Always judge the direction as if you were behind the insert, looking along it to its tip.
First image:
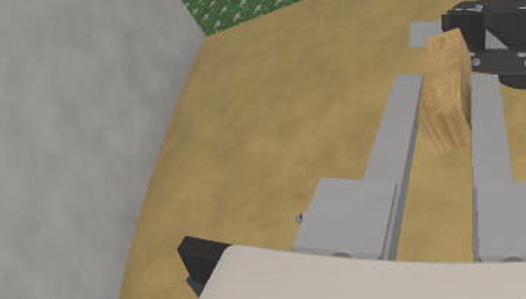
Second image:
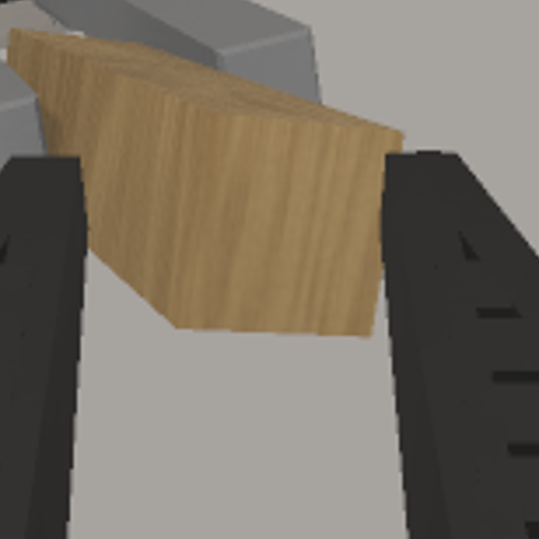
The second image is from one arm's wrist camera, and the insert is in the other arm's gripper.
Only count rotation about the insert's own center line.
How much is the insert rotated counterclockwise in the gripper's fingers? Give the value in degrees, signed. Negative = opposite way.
+20

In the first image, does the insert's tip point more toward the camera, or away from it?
Away

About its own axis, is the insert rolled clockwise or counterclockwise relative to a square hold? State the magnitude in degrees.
Counterclockwise, 20°
